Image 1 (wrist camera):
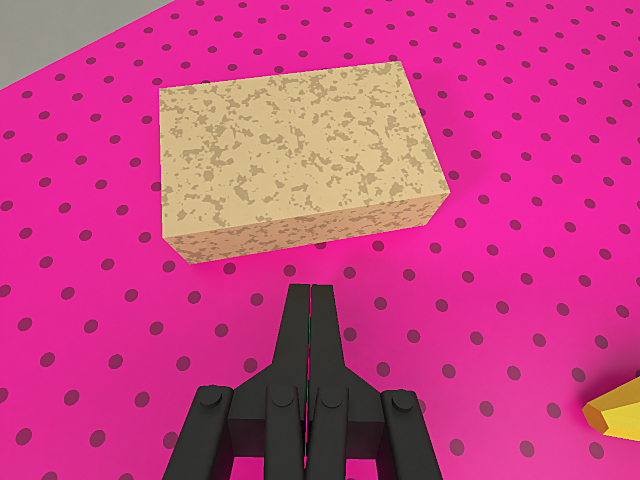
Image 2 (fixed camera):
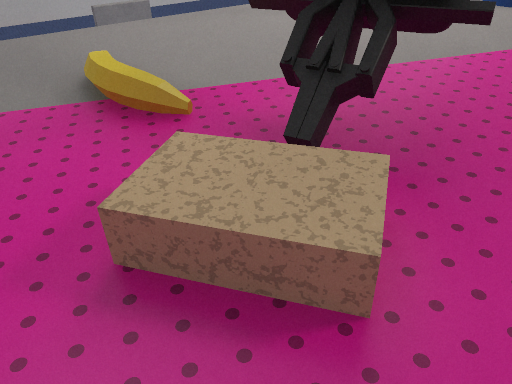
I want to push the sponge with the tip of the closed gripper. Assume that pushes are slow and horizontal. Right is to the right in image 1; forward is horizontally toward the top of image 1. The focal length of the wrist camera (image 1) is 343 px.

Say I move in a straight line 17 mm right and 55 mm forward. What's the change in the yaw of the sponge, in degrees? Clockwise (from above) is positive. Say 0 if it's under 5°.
-28

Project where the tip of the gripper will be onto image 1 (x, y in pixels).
(355, 160)

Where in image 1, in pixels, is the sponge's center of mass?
(298, 159)

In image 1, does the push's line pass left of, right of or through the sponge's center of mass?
Right of it
